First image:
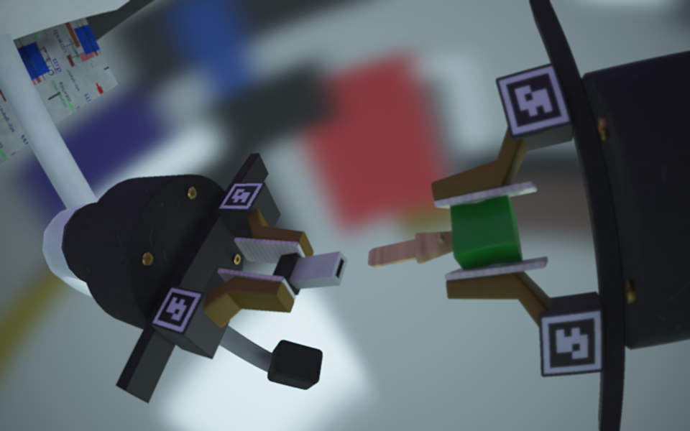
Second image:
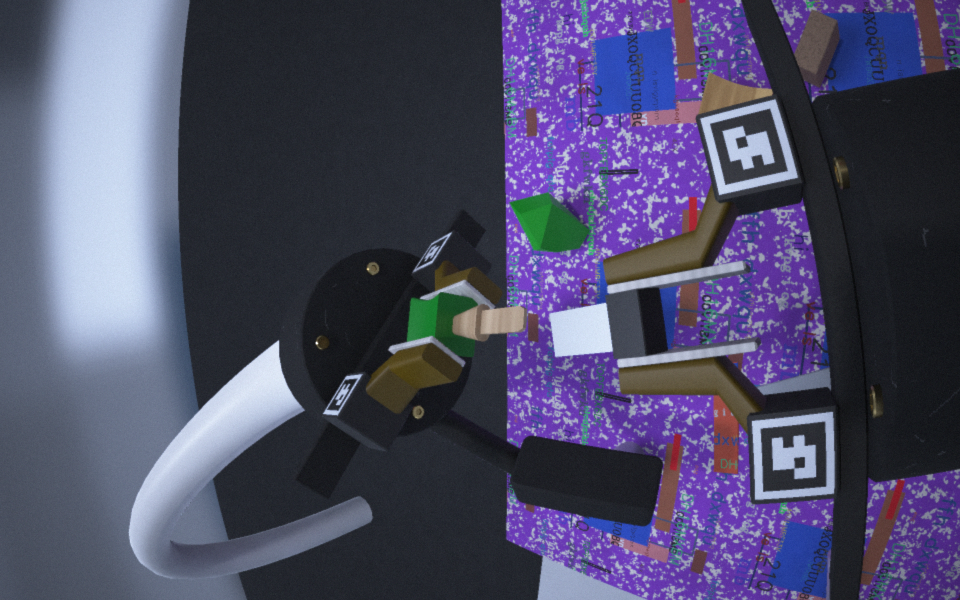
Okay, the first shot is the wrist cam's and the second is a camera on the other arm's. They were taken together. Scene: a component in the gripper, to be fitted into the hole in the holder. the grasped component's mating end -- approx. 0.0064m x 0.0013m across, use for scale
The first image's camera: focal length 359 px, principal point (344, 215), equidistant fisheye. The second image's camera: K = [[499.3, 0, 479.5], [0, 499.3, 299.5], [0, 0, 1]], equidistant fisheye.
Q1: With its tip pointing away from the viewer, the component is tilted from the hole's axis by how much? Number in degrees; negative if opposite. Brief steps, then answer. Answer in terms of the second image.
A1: Tip at (525, 318)
30 mm back along its center line: (457, 325)
If it were straight, that would be at (458, 330)
The difference has a component of 0.3 px toward the viewer
At about 2.87 px/mm, that's 0.3 / 2.87 = 0.1 mm
Its tail end leans asin(0.1 / 30) = 0° that way
Answer: 0
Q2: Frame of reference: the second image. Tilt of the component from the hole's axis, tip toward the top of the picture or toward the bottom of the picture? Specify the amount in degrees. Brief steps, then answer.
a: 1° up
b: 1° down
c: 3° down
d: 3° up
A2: Tip at (525, 318)
30 mm back along its center line: (457, 325)
If it were straight, that would be at (458, 330)
The difference has a component of 5.7 px toward the top of the picture
At about 3.43 px/mm, that's 5.7 / 3.43 = 1.7 mm
Its tail end leans asin(1.7 / 30) = 3° that way, so its tip points toward the bottom of the picture
Answer: c
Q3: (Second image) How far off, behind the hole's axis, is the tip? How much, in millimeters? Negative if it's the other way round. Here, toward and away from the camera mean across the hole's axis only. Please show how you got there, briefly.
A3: The second image: tip at (525, 318), hole at (560, 334)
The first image: tip at (369, 258), hole at (339, 268)
Let g be the gap along the axis, d the offset away from the second image's camera, and s the offset downward in the second image
s ≈ -5.0 mm
In the second image it looks 7.9 mm out along the axis: 0.7 g - 0.71 d - 0.02 s = 7.9
In the first image it looks -1.7 mm across the axis (down is positive): -0.66 d + 0.75 s = -1.7
Solving: g = 8.0 mm, d = -3.1 mm
Answer: -3.1
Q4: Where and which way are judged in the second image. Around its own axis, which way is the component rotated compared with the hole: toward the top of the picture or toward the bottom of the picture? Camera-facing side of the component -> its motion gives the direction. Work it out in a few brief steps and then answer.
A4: Across its tip, its midline runs from (524, 328) to (525, 308)
Matched to the hole, that would run from (526, 328) to (524, 308)
So it's rolled about 12° toward the top of the picture
Answer: Up
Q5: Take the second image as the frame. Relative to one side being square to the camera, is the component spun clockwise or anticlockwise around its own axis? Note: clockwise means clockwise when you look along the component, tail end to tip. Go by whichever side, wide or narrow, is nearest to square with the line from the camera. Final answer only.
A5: Anticlockwise
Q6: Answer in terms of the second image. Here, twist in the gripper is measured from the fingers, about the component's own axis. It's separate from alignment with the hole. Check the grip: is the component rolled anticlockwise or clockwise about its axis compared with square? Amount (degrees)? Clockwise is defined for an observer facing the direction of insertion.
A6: Clockwise, 29°
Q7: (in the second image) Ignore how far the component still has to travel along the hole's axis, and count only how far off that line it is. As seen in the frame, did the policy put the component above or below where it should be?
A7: Above
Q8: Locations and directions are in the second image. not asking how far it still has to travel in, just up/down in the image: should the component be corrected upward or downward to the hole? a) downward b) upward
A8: a
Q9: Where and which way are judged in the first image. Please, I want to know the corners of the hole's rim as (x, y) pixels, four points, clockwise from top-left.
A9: (341, 257), (344, 261), (338, 278), (335, 275)
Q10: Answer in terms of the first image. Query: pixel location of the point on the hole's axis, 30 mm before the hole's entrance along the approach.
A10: (426, 255)
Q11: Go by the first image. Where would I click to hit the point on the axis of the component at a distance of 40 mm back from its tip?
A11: (490, 232)
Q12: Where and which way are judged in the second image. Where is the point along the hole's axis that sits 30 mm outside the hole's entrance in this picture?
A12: (485, 344)
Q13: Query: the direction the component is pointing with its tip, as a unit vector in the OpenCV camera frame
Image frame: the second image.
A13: [0.59, -0.09, -0.81]
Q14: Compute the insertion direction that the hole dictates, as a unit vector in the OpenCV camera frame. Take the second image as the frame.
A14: [0.57, -0.15, -0.80]
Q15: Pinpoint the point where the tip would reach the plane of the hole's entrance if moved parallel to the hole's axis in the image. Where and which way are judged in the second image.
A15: (547, 314)
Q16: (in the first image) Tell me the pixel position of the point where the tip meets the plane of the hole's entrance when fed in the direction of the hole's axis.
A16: (348, 261)
